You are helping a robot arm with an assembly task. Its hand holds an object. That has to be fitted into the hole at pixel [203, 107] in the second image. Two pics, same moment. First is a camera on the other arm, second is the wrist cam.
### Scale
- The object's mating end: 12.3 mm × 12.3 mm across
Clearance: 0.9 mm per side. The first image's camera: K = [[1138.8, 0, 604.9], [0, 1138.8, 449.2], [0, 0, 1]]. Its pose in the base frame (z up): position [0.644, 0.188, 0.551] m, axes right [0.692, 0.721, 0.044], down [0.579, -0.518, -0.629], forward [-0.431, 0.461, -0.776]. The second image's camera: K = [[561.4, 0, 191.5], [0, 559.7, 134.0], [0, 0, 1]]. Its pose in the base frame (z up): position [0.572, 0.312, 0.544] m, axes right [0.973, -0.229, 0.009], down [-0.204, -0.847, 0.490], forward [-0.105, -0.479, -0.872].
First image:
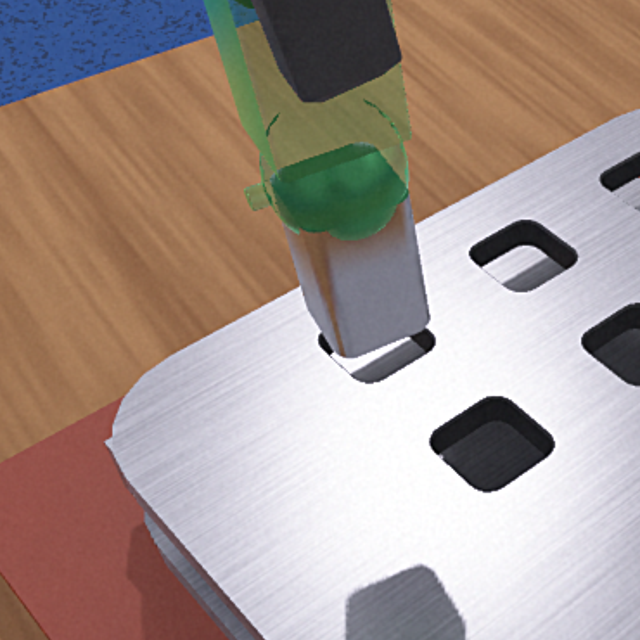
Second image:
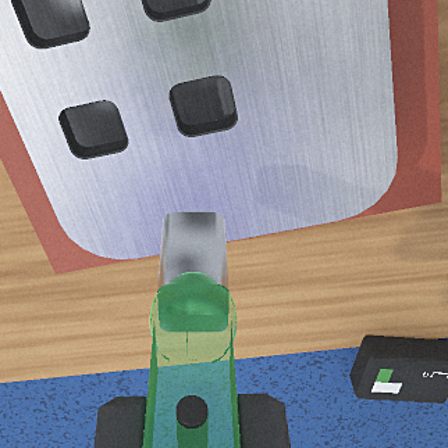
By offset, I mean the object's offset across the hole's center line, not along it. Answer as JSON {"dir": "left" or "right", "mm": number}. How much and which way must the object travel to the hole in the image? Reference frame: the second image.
{"dir": "right", "mm": 3}
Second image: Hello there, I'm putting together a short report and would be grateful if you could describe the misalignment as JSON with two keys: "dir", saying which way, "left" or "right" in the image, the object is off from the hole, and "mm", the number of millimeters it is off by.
{"dir": "left", "mm": 3}
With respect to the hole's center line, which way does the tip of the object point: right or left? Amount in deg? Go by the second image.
right, 1°
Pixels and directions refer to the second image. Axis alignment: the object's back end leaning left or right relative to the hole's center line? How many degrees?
left, 1°
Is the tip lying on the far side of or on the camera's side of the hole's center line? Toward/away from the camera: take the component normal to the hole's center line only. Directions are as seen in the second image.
far side
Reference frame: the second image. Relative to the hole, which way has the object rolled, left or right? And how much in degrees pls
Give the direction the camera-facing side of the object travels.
right, 13°
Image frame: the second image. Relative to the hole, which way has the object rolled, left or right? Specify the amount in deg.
right, 13°
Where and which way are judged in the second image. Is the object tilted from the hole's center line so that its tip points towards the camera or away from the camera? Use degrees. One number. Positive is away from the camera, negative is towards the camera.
-3
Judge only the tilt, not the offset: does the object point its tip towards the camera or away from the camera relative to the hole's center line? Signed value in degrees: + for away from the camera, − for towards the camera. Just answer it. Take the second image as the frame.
-3
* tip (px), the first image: [369, 314]
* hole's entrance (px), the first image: [492, 442]
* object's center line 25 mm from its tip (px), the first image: [329, 142]
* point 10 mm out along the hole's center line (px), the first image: [489, 396]
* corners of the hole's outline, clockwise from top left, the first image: [422, 439], [497, 391], [560, 445], [486, 497]
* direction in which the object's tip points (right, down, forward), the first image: [0.00, 0.62, 0.78]
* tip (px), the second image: [193, 233]
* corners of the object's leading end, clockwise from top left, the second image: [164, 211], [223, 211], [222, 254], [166, 255]
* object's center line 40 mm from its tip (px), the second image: [192, 421]
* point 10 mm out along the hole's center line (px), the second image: [205, 127]
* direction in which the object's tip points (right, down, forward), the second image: [0.01, -0.53, 0.85]
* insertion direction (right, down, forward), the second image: [-0.01, -0.49, 0.87]
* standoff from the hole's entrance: 30 mm
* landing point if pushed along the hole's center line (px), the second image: [192, 157]
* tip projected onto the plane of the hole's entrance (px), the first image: [393, 466]
